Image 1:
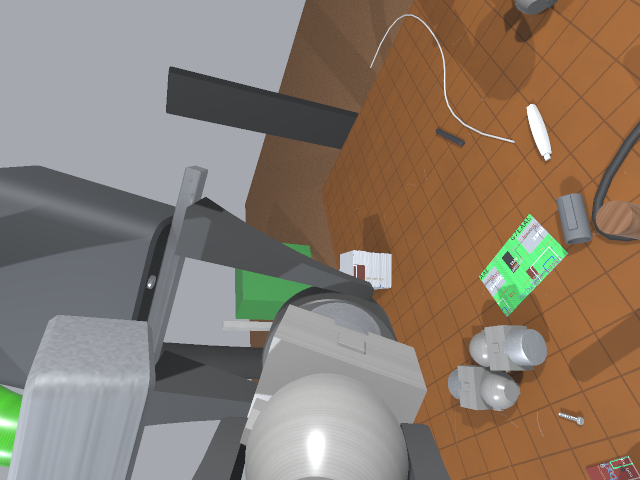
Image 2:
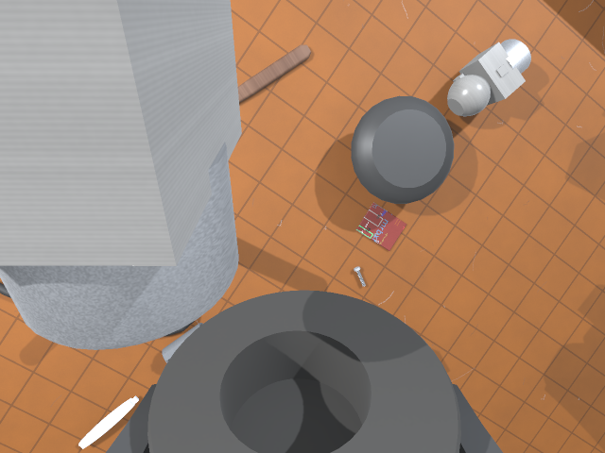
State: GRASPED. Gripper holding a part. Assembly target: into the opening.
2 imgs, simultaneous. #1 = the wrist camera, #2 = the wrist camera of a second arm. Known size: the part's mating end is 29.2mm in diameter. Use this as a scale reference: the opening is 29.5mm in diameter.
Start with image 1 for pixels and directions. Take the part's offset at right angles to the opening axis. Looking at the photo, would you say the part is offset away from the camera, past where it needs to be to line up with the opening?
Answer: No
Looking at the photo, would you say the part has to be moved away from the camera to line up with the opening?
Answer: Yes
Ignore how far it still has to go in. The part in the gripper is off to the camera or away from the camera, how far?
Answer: To the camera, 23.0 mm.
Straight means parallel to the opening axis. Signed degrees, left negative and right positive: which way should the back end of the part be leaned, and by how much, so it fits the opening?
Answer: +3.7°
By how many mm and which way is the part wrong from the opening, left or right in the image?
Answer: 3.3 mm right
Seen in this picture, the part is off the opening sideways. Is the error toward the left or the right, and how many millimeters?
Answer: Toward the right, 3.3 mm
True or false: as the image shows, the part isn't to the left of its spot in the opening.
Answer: True
